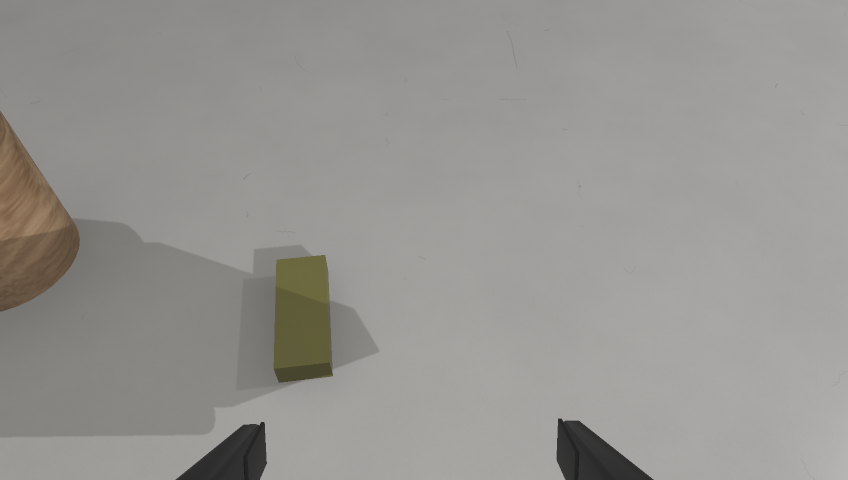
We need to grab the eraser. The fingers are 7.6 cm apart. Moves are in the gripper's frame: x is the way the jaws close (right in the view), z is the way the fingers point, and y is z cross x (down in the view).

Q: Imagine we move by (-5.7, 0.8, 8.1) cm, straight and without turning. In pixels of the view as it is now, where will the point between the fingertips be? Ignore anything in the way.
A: (267, 357)

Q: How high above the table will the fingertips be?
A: -0.8 cm

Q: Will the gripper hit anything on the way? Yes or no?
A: Yes
